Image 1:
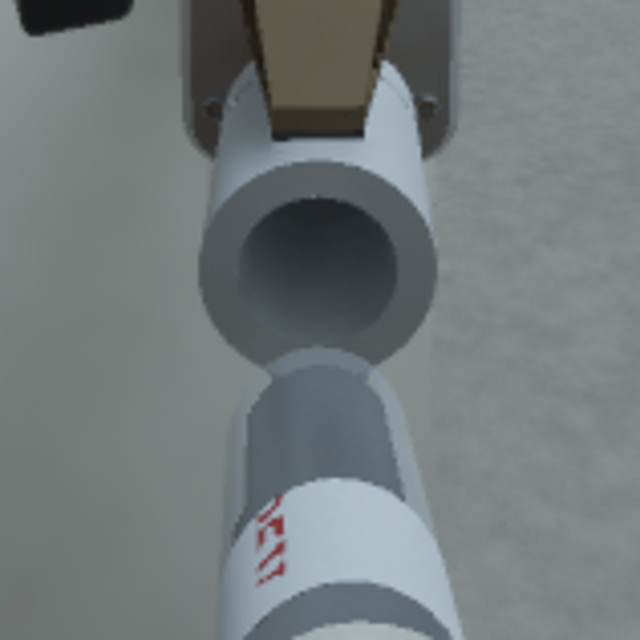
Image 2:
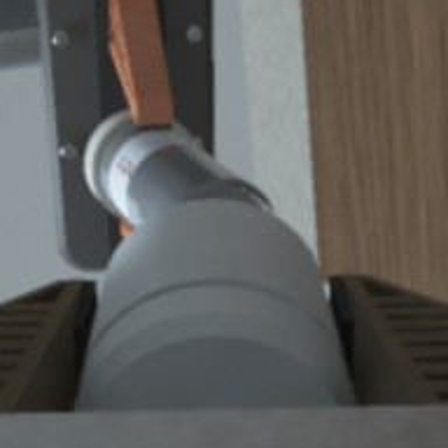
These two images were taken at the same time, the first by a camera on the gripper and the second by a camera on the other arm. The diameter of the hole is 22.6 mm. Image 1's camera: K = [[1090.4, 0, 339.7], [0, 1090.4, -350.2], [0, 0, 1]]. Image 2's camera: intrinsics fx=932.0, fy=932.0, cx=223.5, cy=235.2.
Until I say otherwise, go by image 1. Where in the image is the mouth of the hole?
(317, 271)

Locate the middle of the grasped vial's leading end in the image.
(317, 443)

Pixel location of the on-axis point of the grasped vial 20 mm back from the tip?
(327, 547)

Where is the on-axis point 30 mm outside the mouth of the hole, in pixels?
(316, 454)

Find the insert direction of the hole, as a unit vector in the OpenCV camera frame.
[-0.01, -0.13, 0.99]

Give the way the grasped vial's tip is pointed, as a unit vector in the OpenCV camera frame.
[-0.07, 0.20, 0.98]

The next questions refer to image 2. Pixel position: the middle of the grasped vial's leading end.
(224, 237)

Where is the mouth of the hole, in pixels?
(213, 303)

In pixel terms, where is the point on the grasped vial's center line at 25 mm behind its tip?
(182, 201)

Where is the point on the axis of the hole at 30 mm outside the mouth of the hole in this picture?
(212, 229)

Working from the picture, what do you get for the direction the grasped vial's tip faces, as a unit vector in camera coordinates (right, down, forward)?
[0.34, 0.30, -0.89]

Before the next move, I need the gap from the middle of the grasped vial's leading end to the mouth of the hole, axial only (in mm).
26

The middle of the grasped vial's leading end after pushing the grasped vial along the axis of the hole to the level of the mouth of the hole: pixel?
(227, 303)

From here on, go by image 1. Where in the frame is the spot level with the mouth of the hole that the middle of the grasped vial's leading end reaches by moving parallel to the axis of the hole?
(318, 285)

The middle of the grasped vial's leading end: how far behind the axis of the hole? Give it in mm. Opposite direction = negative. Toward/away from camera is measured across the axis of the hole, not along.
2

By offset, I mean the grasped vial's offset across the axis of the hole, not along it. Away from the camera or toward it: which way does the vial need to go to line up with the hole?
toward

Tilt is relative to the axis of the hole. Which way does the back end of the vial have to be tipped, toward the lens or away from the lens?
Away from the lens
